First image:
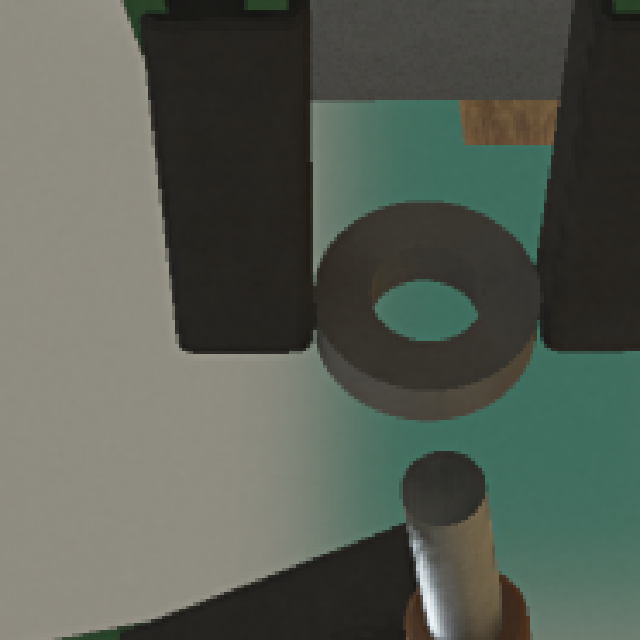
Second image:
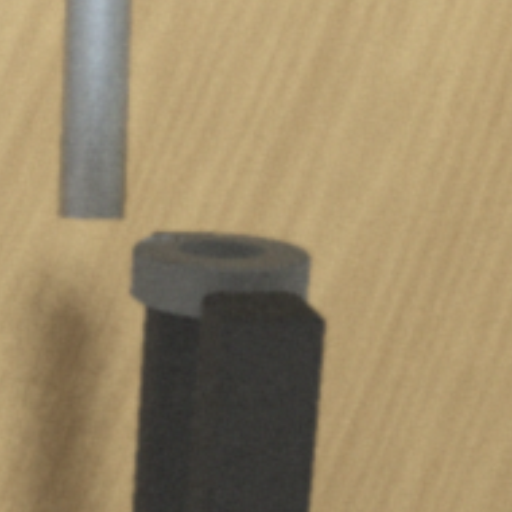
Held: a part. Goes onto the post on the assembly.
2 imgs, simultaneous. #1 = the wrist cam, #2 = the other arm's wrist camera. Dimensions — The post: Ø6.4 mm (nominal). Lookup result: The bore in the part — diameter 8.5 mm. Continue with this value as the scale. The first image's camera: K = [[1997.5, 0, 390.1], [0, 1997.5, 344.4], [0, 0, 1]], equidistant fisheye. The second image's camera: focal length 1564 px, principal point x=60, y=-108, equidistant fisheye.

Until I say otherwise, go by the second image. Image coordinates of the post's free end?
x=91, y=217

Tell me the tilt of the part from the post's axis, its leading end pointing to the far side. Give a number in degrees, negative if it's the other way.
-7

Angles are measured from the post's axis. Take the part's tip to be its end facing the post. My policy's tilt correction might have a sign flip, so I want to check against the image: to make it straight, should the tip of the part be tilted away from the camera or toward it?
The tip should be tilted away from the camera.

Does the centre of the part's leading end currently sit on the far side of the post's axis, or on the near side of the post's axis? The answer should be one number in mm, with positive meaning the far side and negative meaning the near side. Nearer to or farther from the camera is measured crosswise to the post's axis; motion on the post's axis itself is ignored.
+2

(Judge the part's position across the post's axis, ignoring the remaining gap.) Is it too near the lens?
No

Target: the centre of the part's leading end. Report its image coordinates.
x=222, y=249

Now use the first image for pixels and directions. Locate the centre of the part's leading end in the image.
x=425, y=326

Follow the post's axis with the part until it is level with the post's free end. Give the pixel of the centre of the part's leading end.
x=428, y=345

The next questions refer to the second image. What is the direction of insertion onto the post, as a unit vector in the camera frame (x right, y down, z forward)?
[0.03, -0.99, 0.15]

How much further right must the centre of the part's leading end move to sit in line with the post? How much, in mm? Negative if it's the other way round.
-12

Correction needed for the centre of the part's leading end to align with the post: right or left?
left

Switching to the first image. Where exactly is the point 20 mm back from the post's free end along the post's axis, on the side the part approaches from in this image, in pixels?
x=418, y=346

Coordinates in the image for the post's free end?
x=443, y=488

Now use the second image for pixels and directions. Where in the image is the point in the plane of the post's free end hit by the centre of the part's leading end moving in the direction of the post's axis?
x=223, y=220
